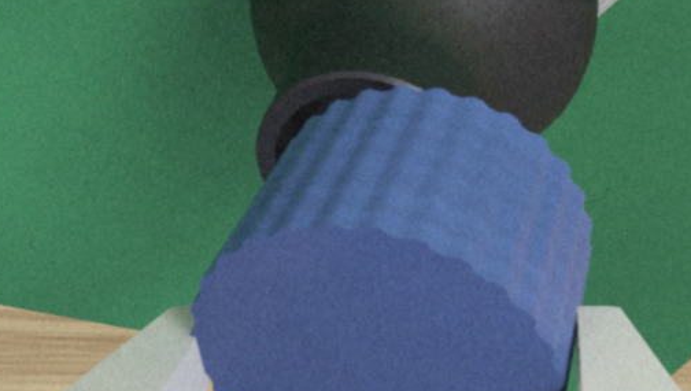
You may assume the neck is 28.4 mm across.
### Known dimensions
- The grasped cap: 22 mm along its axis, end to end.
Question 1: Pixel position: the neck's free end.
(366, 170)
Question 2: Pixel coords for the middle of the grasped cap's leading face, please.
(433, 221)
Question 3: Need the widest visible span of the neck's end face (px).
220
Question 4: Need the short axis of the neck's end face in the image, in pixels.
169
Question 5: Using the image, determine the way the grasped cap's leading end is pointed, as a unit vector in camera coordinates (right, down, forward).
[0.16, -0.52, 0.84]
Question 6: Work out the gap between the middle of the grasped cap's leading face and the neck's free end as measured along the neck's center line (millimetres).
12.6
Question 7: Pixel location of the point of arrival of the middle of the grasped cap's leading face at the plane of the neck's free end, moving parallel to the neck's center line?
(450, 153)
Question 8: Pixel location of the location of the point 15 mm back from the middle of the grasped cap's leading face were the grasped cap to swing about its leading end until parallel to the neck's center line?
(407, 321)
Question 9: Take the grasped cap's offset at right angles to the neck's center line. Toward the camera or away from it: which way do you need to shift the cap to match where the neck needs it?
Away
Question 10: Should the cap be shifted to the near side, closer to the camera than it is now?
No
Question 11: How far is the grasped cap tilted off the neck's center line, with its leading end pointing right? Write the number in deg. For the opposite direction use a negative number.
4.7
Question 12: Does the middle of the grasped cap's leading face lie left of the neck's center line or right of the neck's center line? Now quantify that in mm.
9.2 mm right
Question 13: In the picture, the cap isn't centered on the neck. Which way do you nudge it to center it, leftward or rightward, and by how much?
Leftward, 9.2 mm
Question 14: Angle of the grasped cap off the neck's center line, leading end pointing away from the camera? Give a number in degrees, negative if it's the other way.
-1.7
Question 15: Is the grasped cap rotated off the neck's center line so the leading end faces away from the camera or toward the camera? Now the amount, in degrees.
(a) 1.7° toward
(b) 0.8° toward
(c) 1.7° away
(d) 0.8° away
a
